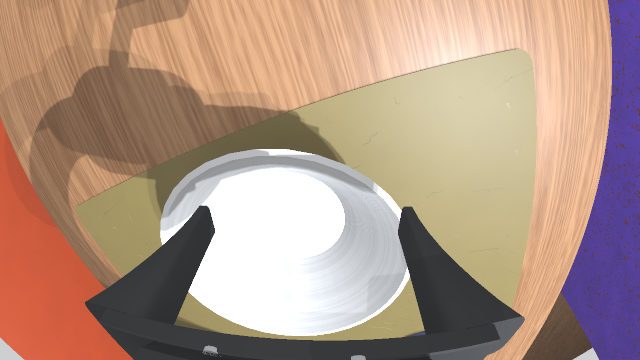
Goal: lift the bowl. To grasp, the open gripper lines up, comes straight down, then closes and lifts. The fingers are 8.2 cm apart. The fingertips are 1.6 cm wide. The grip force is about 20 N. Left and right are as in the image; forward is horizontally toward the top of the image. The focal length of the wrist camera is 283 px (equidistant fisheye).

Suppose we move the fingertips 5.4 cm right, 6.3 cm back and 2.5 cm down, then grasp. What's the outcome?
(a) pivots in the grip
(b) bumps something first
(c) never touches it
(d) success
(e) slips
a
